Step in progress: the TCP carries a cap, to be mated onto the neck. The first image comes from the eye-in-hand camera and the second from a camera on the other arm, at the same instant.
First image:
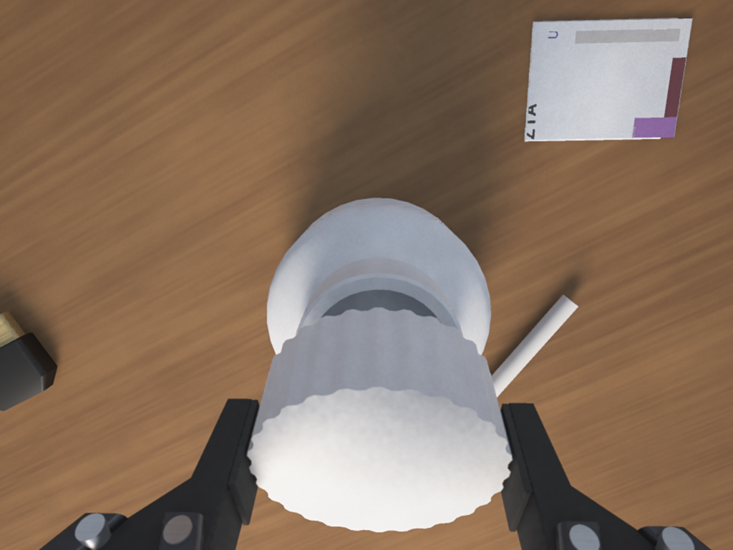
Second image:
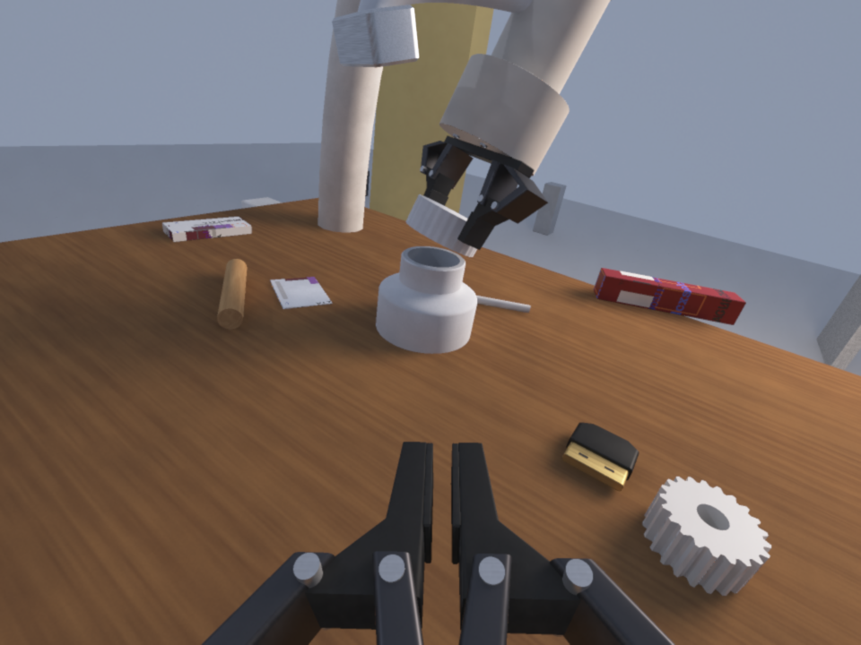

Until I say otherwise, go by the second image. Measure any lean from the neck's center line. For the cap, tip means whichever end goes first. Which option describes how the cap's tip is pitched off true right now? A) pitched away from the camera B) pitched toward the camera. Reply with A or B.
B

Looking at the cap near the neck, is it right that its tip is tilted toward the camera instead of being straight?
Yes

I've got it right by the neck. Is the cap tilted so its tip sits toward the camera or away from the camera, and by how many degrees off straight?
Tip toward the camera, 11.0°

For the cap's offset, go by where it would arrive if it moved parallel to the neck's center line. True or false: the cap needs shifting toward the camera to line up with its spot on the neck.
True

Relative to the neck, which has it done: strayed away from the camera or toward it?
away

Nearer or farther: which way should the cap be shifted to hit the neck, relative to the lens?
Nearer

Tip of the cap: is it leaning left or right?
Left.

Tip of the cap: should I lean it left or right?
Right.

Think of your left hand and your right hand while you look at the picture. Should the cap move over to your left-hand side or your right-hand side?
It should move over to the left-hand side.

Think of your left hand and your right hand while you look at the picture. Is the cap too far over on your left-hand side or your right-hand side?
It's too far over on the right-hand side.

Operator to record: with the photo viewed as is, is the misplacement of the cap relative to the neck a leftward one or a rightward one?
Rightward
